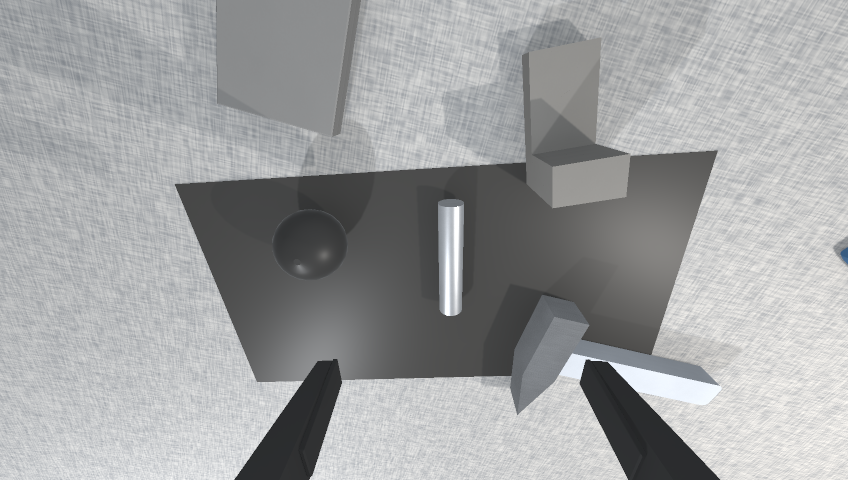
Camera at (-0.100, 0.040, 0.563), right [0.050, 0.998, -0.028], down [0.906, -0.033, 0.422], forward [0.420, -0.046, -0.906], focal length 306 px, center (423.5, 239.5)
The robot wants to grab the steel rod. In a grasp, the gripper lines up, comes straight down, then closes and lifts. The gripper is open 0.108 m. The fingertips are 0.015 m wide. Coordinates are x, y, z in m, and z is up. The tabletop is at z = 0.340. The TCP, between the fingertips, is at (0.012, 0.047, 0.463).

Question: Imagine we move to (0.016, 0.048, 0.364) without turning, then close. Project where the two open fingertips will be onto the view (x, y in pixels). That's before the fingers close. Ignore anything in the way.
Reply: (378, 268) and (523, 267)

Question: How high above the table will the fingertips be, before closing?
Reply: 0.024 m

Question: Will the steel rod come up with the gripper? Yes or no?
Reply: No
